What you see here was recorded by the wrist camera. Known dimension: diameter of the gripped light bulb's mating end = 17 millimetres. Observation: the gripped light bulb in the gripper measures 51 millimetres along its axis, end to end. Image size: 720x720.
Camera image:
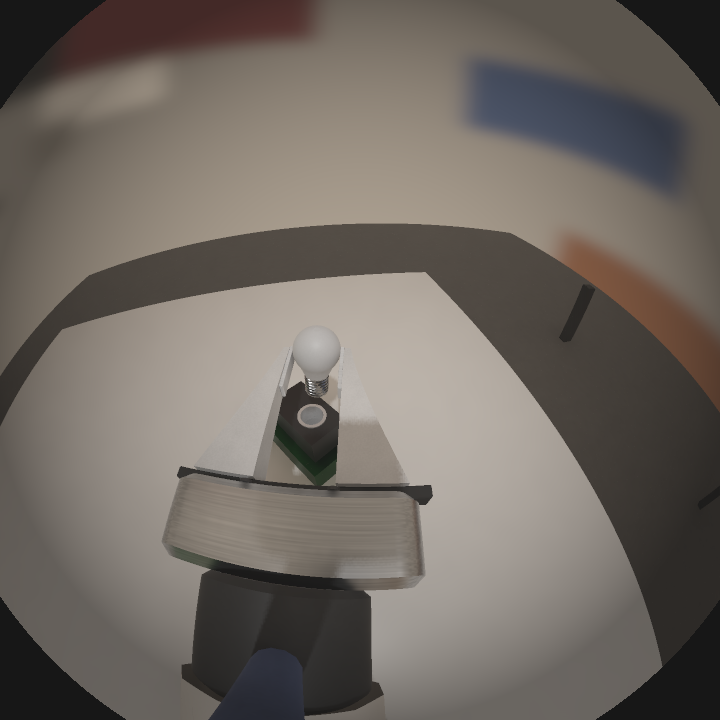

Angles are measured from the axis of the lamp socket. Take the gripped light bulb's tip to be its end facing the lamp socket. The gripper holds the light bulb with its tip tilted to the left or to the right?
The tip is tilted to the left.
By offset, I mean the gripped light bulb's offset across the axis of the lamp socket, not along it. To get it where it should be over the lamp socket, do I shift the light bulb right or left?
left
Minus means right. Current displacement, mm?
-6.8 mm
